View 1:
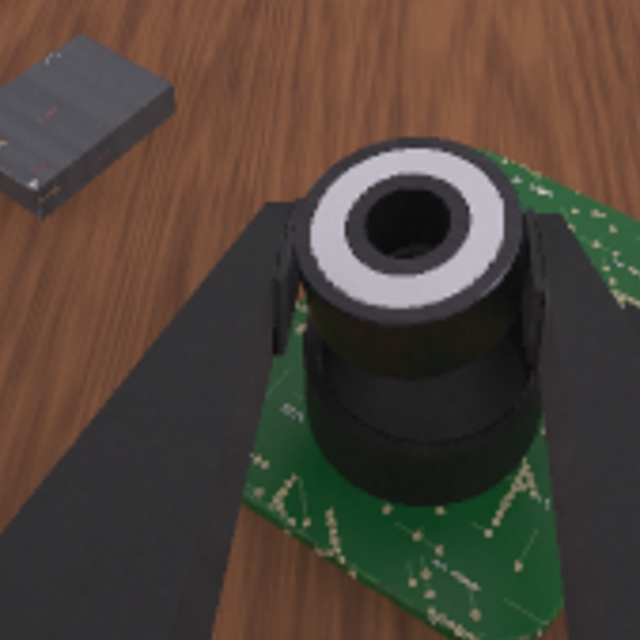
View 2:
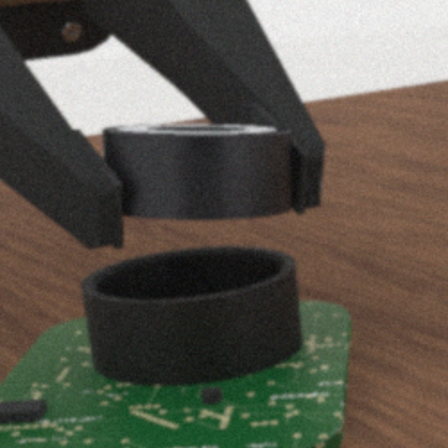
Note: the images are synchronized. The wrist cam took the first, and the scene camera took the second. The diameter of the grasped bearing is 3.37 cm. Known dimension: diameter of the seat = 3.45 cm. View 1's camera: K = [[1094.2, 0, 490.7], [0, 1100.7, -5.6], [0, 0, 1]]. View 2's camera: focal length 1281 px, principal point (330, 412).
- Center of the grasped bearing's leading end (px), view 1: (416, 279)
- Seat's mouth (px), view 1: (429, 336)
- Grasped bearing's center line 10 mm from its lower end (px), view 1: (410, 240)
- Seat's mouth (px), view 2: (188, 272)
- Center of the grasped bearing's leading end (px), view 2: (198, 208)
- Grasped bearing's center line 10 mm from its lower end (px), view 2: (197, 152)
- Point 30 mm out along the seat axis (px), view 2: (168, 107)
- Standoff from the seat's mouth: 12 mm
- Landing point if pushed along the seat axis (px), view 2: (205, 271)
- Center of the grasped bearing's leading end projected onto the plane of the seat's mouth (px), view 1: (414, 324)
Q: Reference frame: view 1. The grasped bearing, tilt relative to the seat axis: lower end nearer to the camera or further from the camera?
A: Further
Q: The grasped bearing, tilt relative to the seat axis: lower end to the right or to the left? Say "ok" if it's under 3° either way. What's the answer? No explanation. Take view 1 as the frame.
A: Right
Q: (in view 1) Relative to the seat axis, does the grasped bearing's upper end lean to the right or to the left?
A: Left
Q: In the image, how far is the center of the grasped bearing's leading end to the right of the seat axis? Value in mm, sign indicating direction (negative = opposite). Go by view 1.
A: -3
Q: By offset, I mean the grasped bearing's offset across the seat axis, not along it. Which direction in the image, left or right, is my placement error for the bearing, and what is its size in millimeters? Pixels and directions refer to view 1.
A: Left, 3 mm
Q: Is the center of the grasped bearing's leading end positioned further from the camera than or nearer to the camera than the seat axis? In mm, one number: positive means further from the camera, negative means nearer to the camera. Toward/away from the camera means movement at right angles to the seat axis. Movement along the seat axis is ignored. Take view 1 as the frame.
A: 2
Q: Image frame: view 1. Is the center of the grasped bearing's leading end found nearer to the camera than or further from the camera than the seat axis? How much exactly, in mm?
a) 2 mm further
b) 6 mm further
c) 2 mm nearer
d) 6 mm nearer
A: a
